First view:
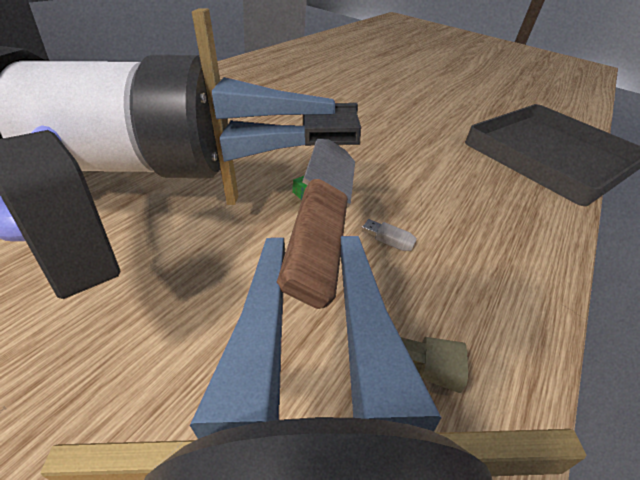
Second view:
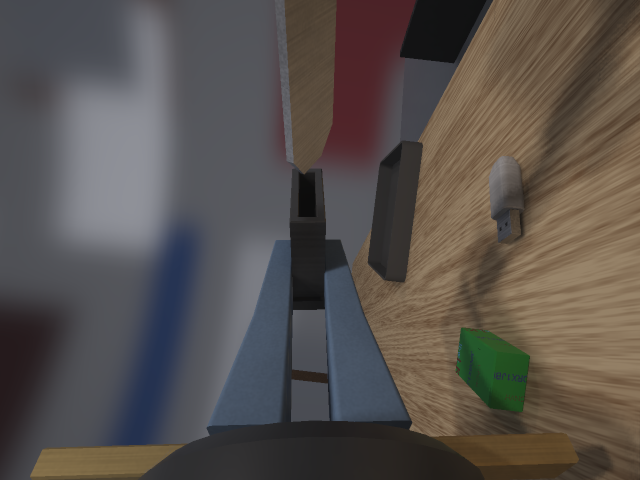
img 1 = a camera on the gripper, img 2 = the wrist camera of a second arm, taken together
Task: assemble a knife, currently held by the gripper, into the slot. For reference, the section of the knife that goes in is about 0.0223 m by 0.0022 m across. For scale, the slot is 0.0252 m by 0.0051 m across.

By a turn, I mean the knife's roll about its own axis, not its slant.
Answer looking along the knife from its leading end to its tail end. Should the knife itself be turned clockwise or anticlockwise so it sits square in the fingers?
Clockwise
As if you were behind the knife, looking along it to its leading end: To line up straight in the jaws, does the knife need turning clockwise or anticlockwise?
Anticlockwise
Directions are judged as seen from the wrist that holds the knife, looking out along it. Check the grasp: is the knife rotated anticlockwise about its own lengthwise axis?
No
